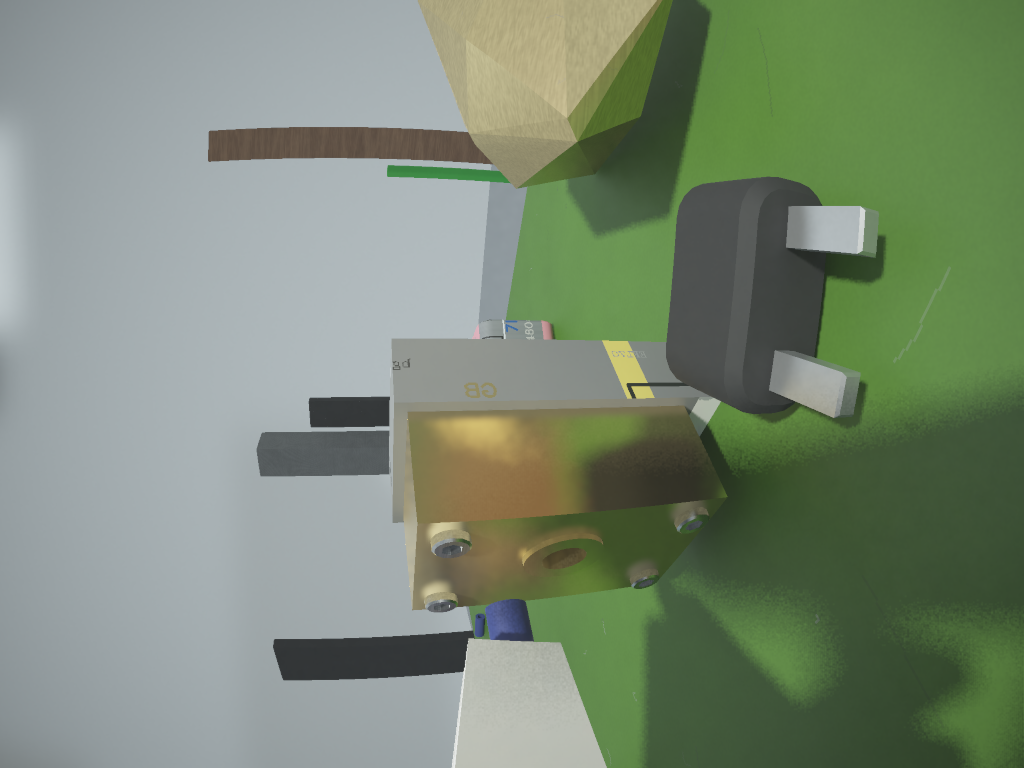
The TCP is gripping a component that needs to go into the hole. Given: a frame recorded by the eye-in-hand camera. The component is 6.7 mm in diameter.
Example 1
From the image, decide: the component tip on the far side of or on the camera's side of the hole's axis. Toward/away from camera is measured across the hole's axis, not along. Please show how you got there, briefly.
Leading end at (505, 606), hole at (564, 558)
Gap along the axis ≈ 9.1 mm
Pushed straight in, it lands at (496, 557)
Its miss has a component of 16.0 px towards the camera
Scale that way ≈ 2.37 px/mm
Offset = 16.0 / 2.37 = 6.8 mm
Final answer: Camera's side

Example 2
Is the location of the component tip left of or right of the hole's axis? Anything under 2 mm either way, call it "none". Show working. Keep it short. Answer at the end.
Leading end at (505, 606), hole at (564, 558)
Gap along the axis ≈ 9.1 mm
Pushed straight in, it lands at (496, 557)
Its miss has a component of 66.1 px left
Scale that way ≈ 5.75 px/mm
Offset = 66.1 / 5.75 = 11.5 mm
Final answer: Left

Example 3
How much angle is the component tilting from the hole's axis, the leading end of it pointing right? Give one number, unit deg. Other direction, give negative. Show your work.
Leading end at (505, 606)
10 mm back along its center line: (516, 664)
If it were straight, that would be at (517, 664)
The difference has a component of 0.4 px left
At about 6.49 px/mm, that's 0.4 / 6.49 = 0.1 mm
Its rear end leans asin(0.1 / 10) = 1° that way, so its leading end points right
Final answer: +1
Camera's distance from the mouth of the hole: 10.2 cm
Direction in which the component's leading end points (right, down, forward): [-0.17, -0.74, 0.65]
